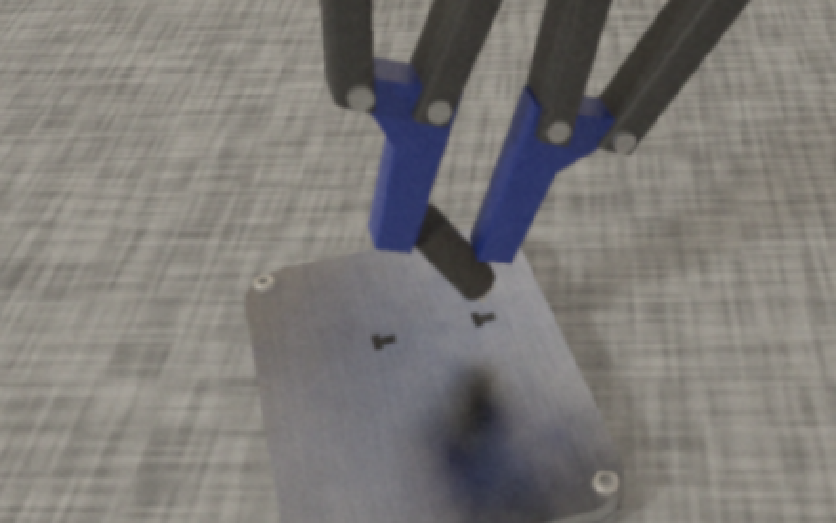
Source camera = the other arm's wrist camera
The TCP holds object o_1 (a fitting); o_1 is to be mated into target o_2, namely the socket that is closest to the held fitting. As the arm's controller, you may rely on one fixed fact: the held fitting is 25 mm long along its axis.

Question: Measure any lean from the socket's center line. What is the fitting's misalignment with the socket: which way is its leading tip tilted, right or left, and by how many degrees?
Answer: Right, 29 degrees
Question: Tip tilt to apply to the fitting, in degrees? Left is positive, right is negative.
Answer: +29°
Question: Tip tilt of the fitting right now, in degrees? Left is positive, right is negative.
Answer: -29°
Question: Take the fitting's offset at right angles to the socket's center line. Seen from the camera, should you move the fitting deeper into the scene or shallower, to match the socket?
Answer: Deeper
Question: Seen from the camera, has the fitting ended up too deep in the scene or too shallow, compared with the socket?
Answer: Too shallow
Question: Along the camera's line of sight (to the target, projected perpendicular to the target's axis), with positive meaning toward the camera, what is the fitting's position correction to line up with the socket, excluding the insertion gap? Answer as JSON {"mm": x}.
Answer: {"mm": -4.1}
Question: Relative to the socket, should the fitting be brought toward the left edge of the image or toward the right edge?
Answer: It should be brought toward the left edge.
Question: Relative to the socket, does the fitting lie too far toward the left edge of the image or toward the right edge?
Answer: It lies too far toward the right edge.
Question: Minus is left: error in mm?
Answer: 1.1 mm
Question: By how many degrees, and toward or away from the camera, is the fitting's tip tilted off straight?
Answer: 6 degrees, away from the camera.
